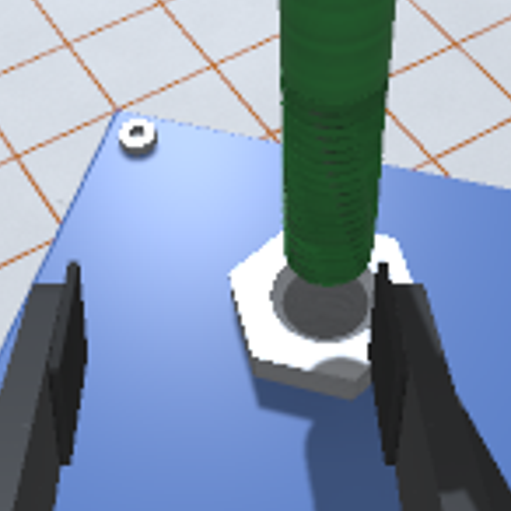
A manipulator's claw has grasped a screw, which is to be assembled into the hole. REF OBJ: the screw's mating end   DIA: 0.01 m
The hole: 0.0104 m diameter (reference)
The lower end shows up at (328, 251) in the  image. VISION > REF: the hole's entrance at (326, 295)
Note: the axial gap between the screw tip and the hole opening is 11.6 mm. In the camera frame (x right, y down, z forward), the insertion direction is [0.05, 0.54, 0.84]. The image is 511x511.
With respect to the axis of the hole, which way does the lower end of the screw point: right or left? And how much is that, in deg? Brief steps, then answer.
Lower end at (328, 251)
30 mm back along its center line: (335, 49)
If it were straight, that would be at (338, 48)
The difference has a component of 2.8 px left
At about 11.53 px/mm, that's 2.8 / 11.53 = 0.2 mm
Its top leans asin(0.2 / 30) = 0° that way
So: 0°
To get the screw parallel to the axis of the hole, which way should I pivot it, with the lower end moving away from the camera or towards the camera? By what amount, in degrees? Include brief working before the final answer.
If it were straight, the screw would be seen about 36° from end-on
It's seen about 36° from end-on
Its top leans 36 - 36 = 0°
So: 0°
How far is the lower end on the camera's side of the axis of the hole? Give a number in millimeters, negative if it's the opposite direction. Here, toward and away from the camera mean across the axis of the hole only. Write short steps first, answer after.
Lower end at (328, 251), hole at (326, 295)
Gap along the axis ≈ 11.6 mm
Pushed straight in, it lands at (325, 309)
Its miss has a component of 14.0 px towards the camera
Scale that way ≈ 7.01 px/mm
Offset = 14.0 / 7.01 = 2.0 mm
So: +2.0
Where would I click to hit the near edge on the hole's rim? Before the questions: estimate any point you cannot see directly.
(324, 332)
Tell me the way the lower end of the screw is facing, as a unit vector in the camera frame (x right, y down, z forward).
[0.05, 0.53, 0.84]
